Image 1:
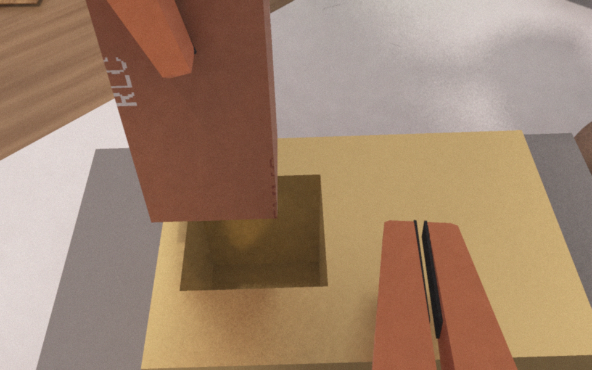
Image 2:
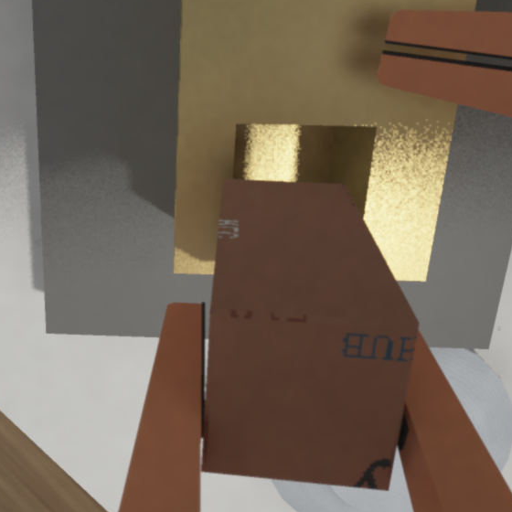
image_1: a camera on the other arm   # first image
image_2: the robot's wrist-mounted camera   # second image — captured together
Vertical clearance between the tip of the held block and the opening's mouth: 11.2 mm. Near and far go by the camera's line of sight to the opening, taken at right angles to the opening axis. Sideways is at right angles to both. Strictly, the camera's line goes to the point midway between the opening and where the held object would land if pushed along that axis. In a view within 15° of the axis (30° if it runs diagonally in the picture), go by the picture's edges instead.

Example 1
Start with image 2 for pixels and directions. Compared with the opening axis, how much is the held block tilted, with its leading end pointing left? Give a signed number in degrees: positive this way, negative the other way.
-4
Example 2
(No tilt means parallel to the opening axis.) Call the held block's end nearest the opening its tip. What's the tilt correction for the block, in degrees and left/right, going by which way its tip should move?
4° left
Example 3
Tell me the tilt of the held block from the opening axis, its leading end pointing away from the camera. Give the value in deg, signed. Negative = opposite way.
3
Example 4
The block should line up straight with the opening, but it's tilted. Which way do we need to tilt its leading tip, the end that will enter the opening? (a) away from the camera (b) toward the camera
b
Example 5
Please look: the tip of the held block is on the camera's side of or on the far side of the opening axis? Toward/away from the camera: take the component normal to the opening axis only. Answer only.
far side
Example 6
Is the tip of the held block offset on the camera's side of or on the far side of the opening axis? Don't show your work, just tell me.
far side
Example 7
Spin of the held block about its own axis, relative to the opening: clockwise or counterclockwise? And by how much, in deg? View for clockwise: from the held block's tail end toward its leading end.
0 degrees
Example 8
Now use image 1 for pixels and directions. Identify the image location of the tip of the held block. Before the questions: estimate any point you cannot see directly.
[219, 178]
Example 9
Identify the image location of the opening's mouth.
[255, 228]
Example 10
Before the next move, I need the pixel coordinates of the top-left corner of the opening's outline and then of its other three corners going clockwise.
[192, 178], [320, 174], [328, 286], [179, 291]
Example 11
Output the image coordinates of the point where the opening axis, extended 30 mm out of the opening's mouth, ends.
[243, 137]
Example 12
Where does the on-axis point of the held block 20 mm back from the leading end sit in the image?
[207, 107]
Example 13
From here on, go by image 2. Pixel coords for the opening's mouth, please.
[299, 192]
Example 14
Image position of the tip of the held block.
[278, 236]
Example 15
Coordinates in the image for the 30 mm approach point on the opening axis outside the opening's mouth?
[324, 233]
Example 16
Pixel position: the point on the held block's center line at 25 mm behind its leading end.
[284, 278]
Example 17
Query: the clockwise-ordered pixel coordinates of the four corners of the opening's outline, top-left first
[236, 123], [376, 126], [358, 257], [227, 253]
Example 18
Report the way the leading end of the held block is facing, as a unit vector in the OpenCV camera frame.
[0.14, -0.36, 0.92]
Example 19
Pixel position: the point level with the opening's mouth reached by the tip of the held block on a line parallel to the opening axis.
[271, 221]
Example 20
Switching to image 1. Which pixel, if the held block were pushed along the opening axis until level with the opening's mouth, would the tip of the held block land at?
[224, 209]
